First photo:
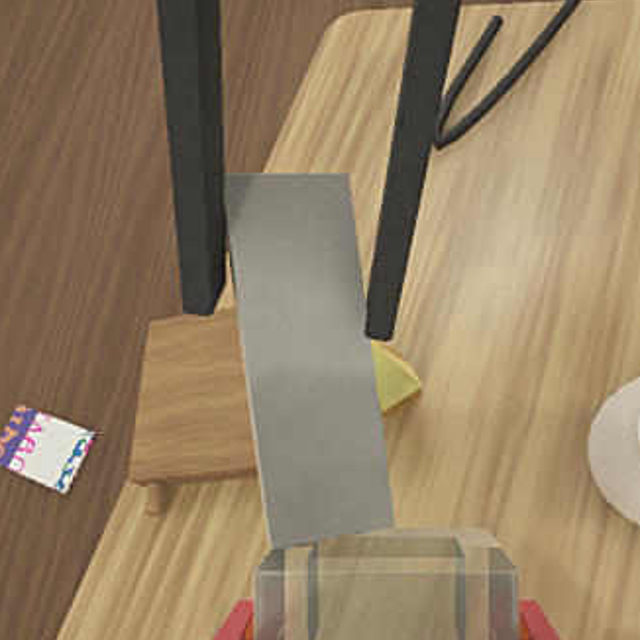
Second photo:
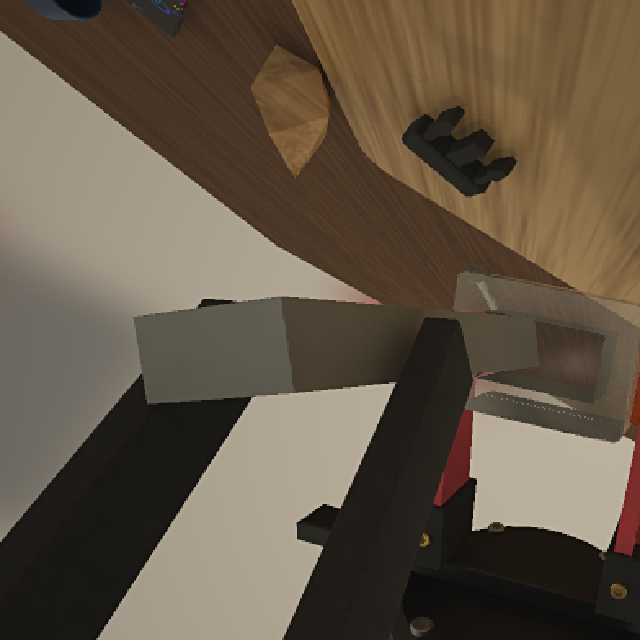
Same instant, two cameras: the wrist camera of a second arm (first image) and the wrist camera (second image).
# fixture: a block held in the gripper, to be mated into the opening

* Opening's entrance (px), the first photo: (386, 546)
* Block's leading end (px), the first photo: (330, 532)
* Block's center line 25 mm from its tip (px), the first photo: (310, 382)
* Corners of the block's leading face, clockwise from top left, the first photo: (267, 539), (380, 518), (395, 526), (272, 550)
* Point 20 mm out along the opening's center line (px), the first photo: (386, 425)
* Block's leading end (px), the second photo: (490, 346)
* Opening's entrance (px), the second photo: (538, 357)
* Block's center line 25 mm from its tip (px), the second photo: (410, 348)
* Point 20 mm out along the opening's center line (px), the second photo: (502, 366)
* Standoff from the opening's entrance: 2.2 mm
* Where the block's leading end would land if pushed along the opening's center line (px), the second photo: (494, 346)
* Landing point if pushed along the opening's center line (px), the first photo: (330, 546)
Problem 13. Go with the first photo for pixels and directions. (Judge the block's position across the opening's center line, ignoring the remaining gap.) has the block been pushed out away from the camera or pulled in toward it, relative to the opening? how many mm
pushed out away from the camera, 0.7 mm
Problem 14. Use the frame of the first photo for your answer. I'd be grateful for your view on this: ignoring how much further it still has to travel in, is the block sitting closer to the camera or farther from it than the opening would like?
farther
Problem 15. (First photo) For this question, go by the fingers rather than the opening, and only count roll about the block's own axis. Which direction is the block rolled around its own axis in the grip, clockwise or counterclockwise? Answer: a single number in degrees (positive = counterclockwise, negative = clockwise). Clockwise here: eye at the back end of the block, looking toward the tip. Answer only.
10
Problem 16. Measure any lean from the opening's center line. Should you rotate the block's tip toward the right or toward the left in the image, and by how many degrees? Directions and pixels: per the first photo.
Toward the left, 7°
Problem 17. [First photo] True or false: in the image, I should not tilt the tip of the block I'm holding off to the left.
False
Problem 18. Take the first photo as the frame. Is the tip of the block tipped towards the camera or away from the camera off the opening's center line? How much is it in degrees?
2 degrees towards
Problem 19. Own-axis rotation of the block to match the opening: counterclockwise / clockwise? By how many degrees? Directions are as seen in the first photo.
17 degrees clockwise
